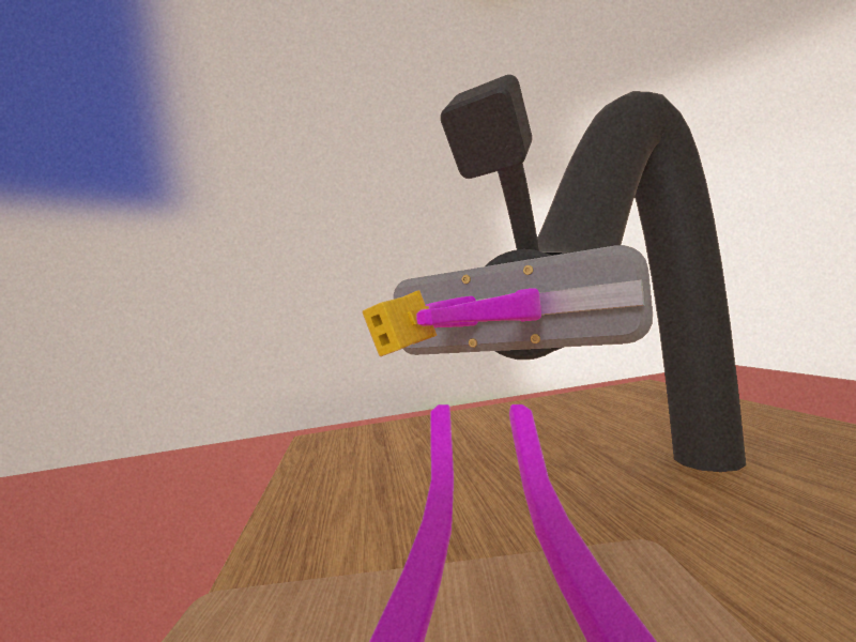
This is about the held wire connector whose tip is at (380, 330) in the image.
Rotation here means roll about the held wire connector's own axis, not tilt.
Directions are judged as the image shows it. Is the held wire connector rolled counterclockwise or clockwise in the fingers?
Counterclockwise

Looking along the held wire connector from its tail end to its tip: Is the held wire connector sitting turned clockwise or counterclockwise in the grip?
Clockwise

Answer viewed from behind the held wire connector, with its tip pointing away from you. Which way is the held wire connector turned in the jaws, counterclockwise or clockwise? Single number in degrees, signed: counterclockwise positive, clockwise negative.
-14
